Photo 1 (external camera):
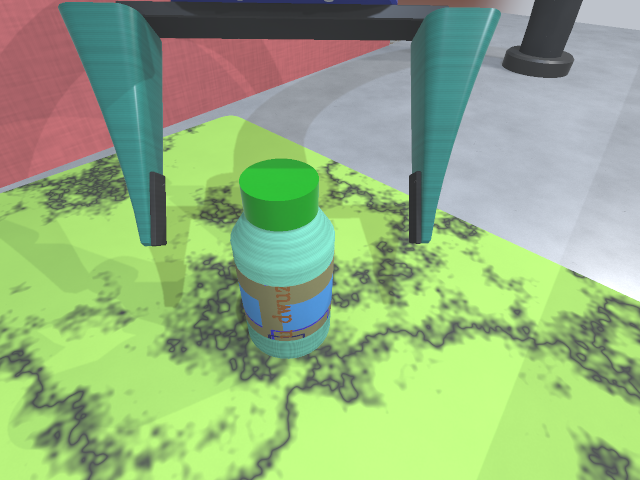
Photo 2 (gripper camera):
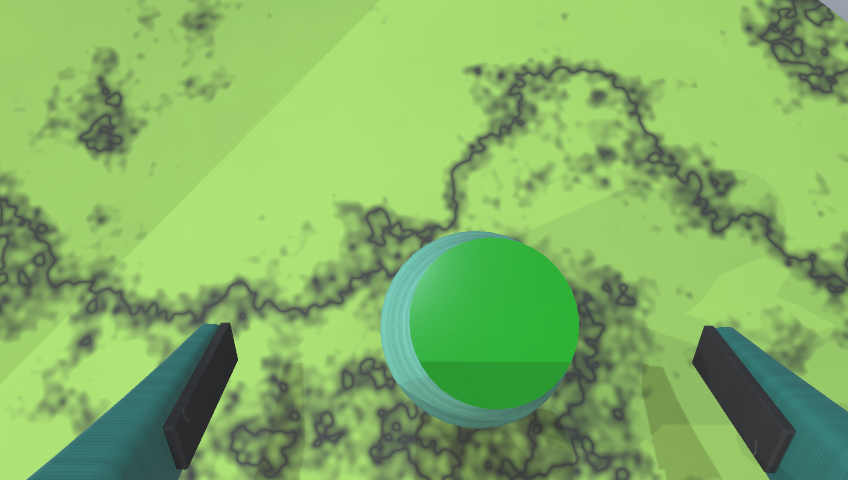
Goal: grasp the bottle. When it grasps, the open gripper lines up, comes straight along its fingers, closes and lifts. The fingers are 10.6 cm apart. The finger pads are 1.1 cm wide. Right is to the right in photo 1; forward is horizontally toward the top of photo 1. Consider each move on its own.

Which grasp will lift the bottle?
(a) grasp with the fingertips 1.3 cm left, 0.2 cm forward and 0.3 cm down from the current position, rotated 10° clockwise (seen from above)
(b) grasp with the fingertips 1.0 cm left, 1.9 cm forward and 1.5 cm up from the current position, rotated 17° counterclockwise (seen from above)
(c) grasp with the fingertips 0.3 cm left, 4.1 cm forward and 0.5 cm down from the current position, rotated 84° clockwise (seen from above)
(a)

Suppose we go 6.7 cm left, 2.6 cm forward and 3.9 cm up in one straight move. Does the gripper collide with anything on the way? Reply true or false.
false

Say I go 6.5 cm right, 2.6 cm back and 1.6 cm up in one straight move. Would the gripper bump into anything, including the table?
Yes

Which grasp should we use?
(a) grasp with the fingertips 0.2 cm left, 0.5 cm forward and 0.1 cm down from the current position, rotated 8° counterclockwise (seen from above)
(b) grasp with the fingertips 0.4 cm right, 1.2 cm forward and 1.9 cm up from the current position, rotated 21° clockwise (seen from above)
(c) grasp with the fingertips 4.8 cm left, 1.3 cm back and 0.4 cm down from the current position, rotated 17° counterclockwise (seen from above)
(a)

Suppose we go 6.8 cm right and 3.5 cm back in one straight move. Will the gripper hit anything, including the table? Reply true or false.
true

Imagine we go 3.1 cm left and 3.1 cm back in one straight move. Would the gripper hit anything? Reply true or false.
false
